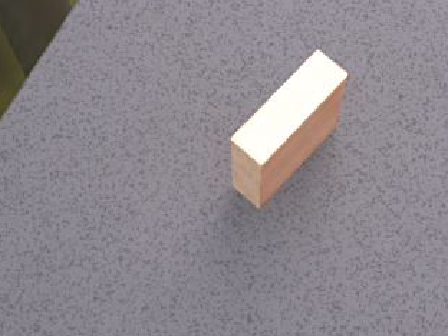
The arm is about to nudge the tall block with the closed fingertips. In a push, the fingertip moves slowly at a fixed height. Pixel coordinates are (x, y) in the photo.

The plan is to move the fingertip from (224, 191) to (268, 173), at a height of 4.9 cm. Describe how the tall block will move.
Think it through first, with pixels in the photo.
In the photo, it goes mostly right.
The center of mass is at (287, 132). Projected to the push's height, it's at (287, 125).
The push's line passes below the center of mass.
Pushing right, below the center of mass, turns it counterclockwise.
Answer: It slides, and turns counterclockwise by about 15° (seen from above).
